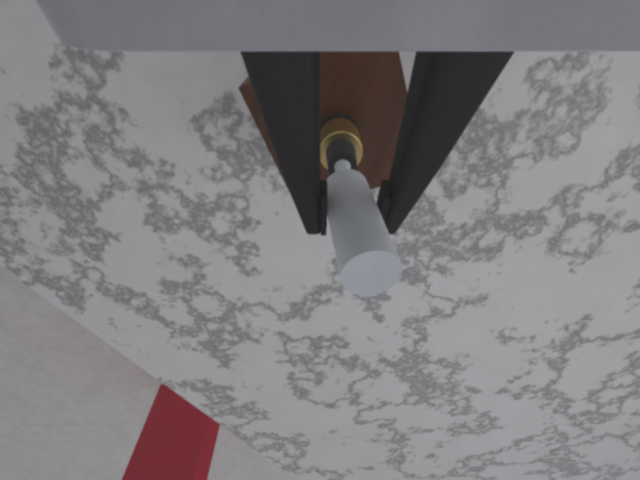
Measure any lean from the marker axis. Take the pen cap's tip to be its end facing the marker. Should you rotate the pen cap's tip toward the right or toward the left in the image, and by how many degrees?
Toward the right, 5.2°

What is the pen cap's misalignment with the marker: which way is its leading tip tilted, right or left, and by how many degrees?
Left, 5.2 degrees

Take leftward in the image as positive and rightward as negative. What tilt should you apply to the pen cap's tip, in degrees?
-5.2°

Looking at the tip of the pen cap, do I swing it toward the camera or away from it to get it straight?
Away
